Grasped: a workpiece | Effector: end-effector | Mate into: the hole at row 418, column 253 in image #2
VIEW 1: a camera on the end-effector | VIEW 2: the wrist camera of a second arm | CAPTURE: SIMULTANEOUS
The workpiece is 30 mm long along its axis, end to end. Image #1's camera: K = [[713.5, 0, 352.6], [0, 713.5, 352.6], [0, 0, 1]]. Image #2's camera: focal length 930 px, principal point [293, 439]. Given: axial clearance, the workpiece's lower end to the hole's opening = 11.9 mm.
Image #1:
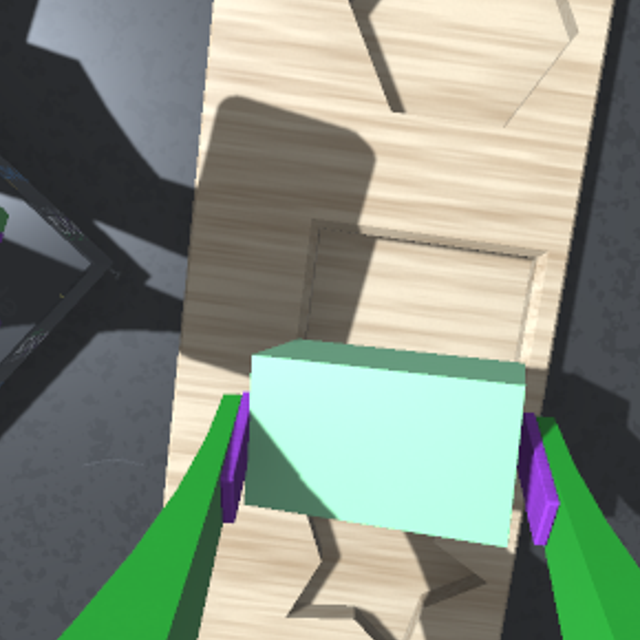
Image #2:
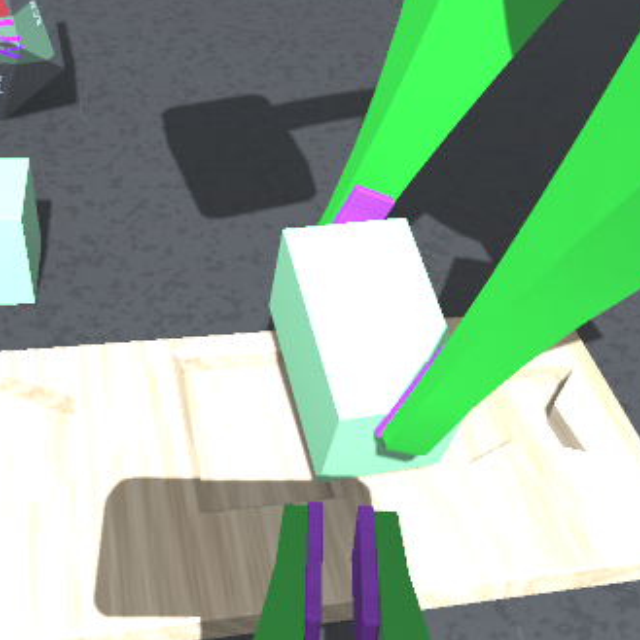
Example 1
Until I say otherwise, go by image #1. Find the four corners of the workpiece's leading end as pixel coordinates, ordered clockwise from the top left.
[298, 338], [525, 363], [510, 496], [290, 464]

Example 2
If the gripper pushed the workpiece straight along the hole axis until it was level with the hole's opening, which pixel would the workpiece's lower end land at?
[399, 404]

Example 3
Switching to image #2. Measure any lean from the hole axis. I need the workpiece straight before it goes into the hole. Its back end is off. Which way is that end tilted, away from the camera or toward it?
Toward the camera.

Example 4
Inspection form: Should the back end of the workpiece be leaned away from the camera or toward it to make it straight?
The back end should be leaned 12.7° away from the camera.

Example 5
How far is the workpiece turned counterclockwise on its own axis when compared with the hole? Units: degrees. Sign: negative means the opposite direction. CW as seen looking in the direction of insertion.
3.5

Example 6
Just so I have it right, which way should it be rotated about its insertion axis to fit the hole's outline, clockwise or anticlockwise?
Clockwise

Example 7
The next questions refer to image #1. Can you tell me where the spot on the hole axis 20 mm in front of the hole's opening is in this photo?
[428, 316]

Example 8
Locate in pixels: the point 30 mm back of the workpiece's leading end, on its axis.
[376, 448]

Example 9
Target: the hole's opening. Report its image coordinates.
[419, 308]

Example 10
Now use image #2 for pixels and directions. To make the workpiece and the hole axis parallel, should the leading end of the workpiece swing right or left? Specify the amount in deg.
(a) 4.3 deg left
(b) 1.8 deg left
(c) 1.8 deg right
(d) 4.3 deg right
d

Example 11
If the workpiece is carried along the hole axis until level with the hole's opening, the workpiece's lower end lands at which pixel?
[345, 414]

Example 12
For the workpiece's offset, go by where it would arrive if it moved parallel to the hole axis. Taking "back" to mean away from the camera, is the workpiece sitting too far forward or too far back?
too far back

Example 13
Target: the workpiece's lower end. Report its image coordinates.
[350, 382]

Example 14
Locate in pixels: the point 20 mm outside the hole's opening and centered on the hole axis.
[256, 363]

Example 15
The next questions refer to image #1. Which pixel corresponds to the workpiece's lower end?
[402, 416]

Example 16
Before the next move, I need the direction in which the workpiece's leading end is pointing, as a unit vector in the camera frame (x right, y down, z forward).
[0.23, -0.12, 0.96]

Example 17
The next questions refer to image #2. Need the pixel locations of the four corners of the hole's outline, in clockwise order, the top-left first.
[179, 353], [292, 345], [335, 492], [206, 506]

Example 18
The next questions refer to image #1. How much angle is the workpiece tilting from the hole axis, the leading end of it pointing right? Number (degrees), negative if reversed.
13.3

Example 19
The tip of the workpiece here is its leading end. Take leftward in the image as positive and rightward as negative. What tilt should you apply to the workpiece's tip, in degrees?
13.3°
